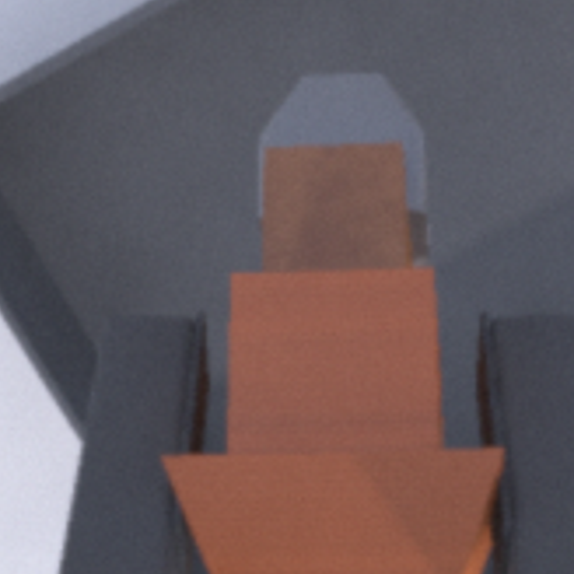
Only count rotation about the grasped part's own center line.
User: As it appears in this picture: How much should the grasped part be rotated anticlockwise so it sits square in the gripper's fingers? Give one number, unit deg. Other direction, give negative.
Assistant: -4
